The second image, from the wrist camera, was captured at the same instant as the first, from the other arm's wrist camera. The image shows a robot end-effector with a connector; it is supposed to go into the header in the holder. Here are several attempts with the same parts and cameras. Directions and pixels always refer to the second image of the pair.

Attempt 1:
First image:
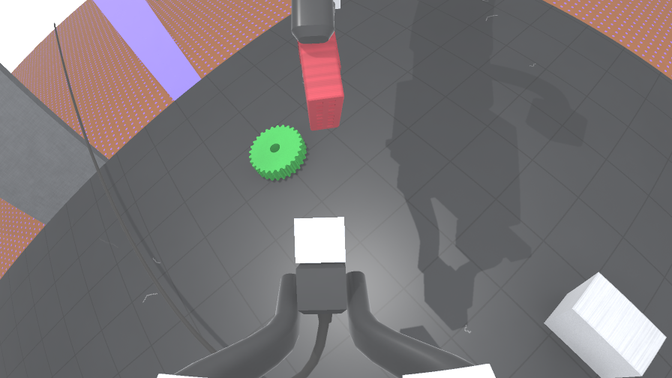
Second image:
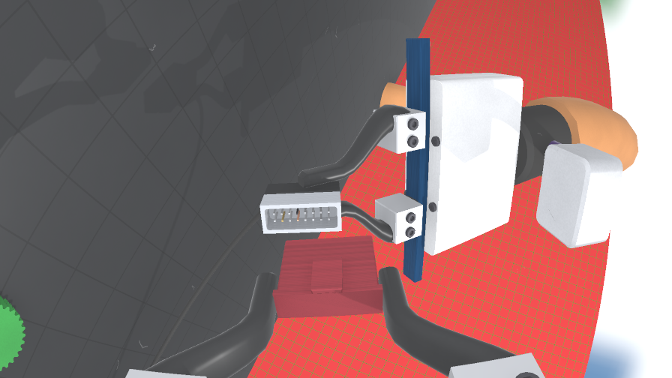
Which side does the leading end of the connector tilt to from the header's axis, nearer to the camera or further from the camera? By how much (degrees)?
7.0 degrees nearer

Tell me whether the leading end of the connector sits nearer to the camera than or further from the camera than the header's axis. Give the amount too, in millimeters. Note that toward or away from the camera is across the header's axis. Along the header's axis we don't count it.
3.3 mm nearer

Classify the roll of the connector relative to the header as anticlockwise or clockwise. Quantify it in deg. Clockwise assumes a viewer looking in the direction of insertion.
2.5 degrees anticlockwise

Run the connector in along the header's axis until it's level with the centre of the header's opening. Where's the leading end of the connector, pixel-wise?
(328, 212)

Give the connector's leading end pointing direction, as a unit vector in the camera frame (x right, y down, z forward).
[0.00, -0.48, 0.88]

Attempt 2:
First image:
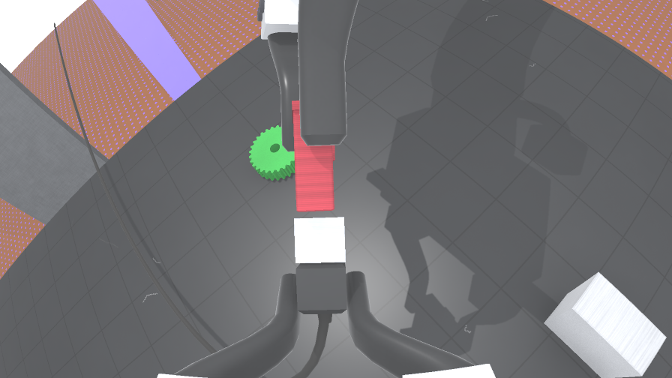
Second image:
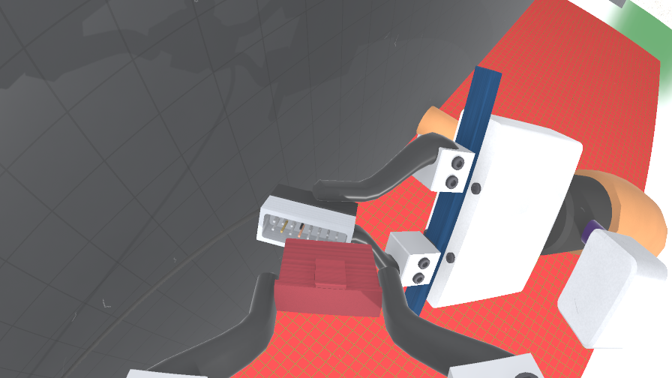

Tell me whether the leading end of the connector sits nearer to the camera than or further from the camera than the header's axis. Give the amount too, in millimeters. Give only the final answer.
1.0 mm further

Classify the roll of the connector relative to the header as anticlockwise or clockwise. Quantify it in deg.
6.2 degrees anticlockwise

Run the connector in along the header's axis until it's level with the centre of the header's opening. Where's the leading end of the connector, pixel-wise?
(329, 247)

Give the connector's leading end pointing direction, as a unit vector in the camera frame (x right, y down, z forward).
[-0.03, -0.39, 0.92]

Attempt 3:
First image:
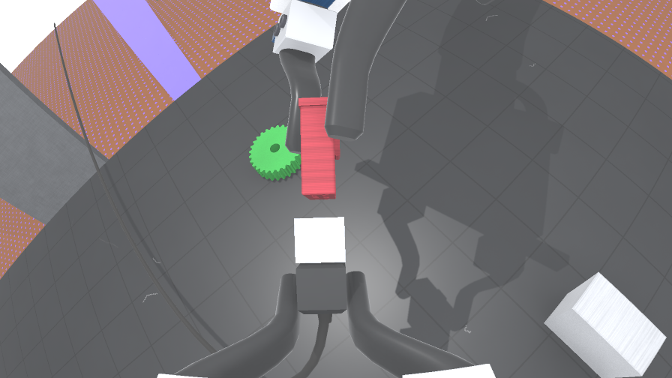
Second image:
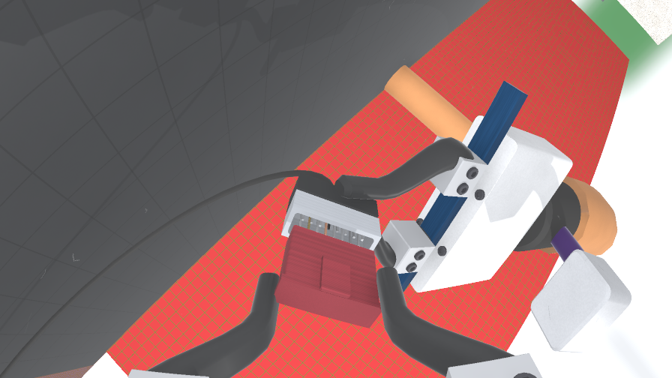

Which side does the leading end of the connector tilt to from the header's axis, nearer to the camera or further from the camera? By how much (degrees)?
0.1 degrees further

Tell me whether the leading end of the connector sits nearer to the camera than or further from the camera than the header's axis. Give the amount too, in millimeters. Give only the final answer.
0.0 mm

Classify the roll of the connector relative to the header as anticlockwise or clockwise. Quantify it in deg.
0.0 degrees

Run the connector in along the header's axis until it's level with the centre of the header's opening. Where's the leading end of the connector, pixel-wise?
(331, 236)

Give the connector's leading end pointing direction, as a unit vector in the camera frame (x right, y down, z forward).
[0.02, -0.50, 0.86]

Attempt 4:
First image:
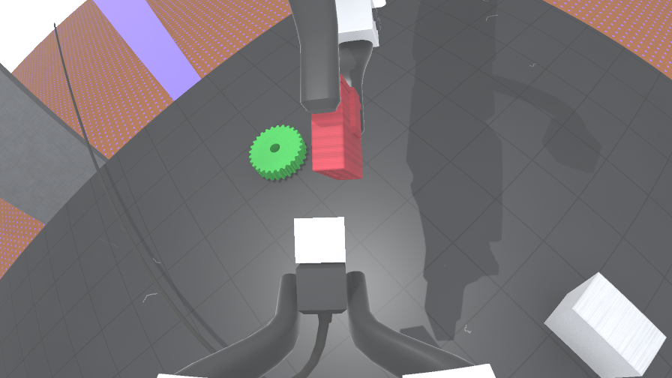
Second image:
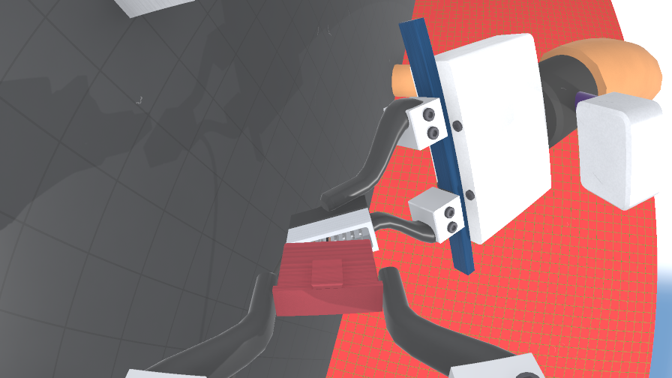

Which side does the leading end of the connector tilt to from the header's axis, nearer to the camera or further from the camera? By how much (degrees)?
0.0 degrees

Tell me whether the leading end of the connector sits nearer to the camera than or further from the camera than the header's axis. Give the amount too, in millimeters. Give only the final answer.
5.4 mm nearer

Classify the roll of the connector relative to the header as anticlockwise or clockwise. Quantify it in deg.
13.9 degrees clockwise

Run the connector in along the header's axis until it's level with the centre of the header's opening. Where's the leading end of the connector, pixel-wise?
(327, 234)

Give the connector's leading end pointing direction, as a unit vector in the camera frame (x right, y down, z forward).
[-0.03, -0.39, 0.92]
